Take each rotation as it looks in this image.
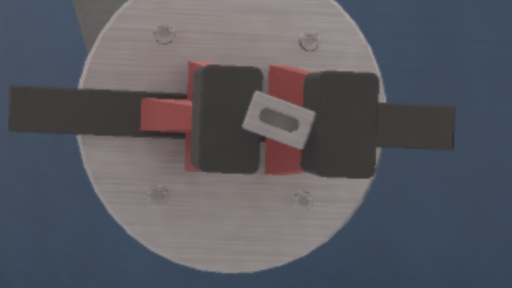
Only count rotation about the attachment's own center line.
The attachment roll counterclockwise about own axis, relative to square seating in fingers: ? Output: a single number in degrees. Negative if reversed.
-17.7
